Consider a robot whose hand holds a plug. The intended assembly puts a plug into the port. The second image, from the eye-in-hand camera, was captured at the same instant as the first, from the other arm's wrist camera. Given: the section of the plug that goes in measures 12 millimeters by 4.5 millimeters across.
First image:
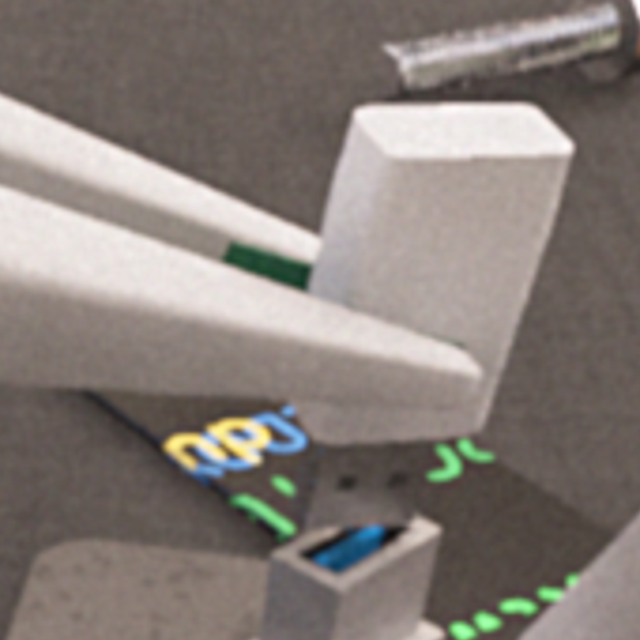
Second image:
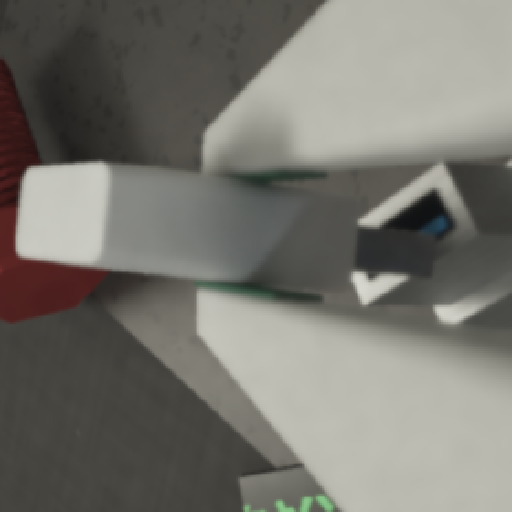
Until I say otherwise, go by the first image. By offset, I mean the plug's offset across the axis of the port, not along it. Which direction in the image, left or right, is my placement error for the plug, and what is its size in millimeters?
Left, 1 mm
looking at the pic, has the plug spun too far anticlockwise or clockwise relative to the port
clockwise
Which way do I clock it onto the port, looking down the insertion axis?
Counterclockwise
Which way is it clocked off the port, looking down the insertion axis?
Clockwise
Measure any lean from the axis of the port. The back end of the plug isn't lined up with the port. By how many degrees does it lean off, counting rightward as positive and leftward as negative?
+5°
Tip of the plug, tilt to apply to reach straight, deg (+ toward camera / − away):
3°
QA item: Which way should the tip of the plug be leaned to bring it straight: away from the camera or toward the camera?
The tip should be leaned 3° toward the camera.
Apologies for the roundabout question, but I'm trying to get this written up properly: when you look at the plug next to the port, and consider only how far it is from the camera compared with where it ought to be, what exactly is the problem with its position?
It's too far from the camera
